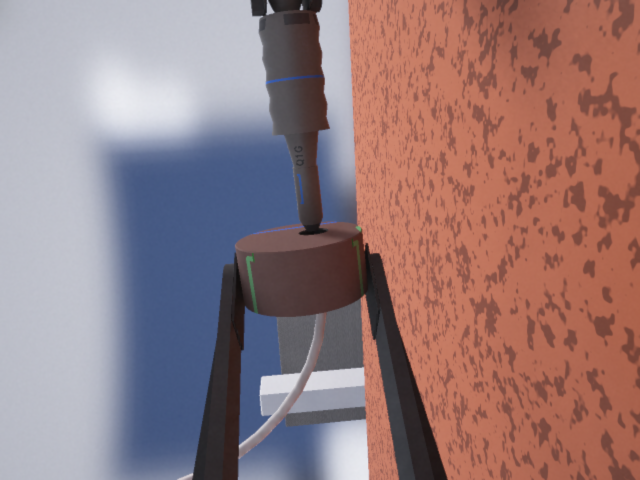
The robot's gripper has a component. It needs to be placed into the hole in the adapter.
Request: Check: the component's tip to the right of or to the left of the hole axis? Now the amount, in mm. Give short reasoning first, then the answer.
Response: Tip at (312, 229), hole at (313, 231)
Gap along the axis ≈ 0.2 mm
Pushed straight in, it lands at (312, 230)
Its miss has a component of 0.8 px to the left
Scale that way ≈ 3.46 px/mm
Offset = 0.8 / 3.46 = 0.2 mm
=> Left, 0.2 mm
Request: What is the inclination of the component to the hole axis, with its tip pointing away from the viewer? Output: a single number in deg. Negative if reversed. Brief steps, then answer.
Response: Tip at (312, 229)
50 mm back along its center line: (291, 45)
If it were straight, that would be at (289, 47)
The difference has a component of 1.8 px toward the viewer
At about 0.73 px/mm, that's 1.8 / 0.73 = 2.5 mm
Its back end leans asin(2.5 / 50) = 3° that way, so its tip points away from the viewer
=> 3
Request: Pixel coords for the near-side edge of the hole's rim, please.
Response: (313, 234)
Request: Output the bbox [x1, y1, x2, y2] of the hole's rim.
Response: [299, 228, 327, 235]
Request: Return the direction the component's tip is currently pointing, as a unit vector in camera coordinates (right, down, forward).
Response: [0.11, 0.96, 0.27]
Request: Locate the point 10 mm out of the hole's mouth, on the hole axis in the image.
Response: (309, 197)
